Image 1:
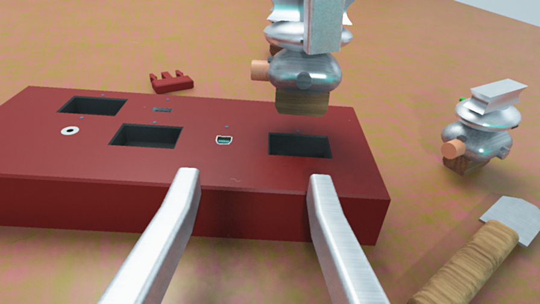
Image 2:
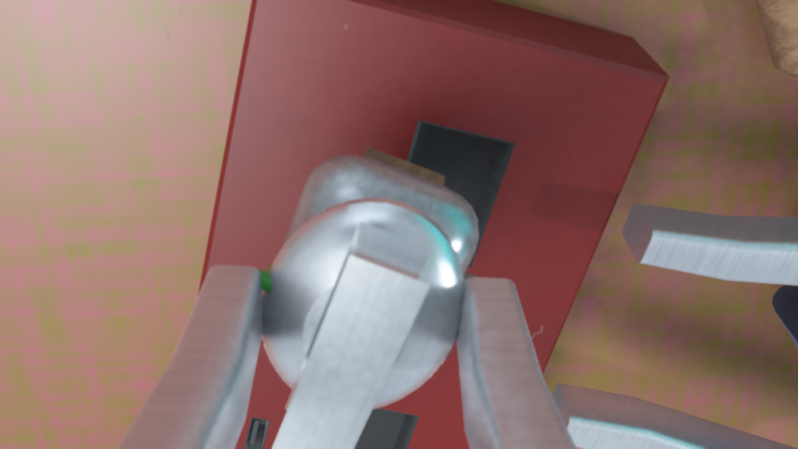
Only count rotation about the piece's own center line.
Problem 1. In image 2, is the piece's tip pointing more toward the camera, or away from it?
Away
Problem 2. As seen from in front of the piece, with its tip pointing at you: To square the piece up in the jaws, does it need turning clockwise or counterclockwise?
Clockwise
